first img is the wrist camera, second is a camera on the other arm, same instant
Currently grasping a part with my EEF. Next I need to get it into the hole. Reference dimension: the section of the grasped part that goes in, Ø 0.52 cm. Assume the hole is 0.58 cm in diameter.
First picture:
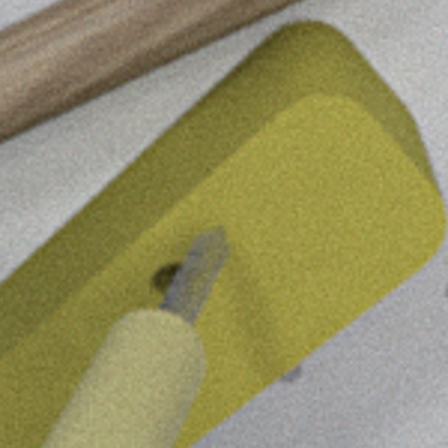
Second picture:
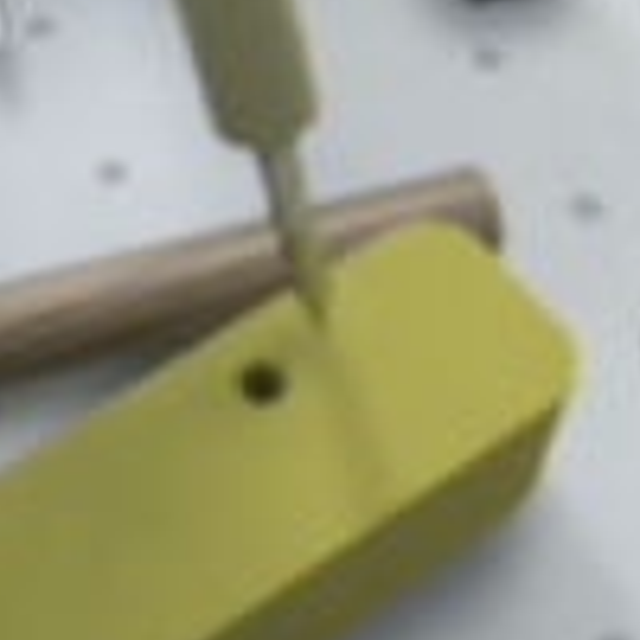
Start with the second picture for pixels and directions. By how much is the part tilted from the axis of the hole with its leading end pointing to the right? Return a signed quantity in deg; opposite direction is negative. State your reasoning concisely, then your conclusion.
Leading end at (322, 326)
50 mm back along its center line: (248, 48)
If it were straight, that would be at (359, 72)
The difference has a component of 113.9 px to the left
At about 9.08 px/mm, that's 113.9 / 9.08 = 12.5 mm
Its rear end leans asin(12.5 / 50) = 14° that way, so its leading end points to the right
Answer: 14

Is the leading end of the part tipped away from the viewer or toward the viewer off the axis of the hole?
toward

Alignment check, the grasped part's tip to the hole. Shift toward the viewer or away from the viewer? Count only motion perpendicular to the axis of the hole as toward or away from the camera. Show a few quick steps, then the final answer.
The second picture: leading end at (322, 326), hole at (262, 383)
The first picture: leading end at (222, 227), hole at (174, 285)
Let g be the gap along the axis, d the offset away from the second picture's camera, and s the offset to the right in the second picture
s ≈ 6.9 mm
In the second picture it looks 8.2 mm out along the axis: 0.53 g + 0.85 d - 0.02 s = 8.2
In the first picture it looks -8.0 mm out along the axis: 0.5 g - 0.87 d + 0.04 s = -8.0
Solving: g = 0.2 mm, d = 9.7 mm
Answer: toward

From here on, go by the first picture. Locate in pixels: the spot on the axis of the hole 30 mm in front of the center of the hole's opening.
(178, 397)

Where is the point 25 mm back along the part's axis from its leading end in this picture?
(183, 302)

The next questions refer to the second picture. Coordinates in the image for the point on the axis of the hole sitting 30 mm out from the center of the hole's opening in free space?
(276, 245)

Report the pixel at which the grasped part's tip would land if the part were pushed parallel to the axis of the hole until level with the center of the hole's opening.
(322, 327)

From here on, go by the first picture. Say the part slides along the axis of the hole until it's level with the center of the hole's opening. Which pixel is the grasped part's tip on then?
(222, 226)

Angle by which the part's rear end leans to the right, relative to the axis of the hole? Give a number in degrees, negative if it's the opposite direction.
-14

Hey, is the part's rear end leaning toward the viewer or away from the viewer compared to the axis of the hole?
toward
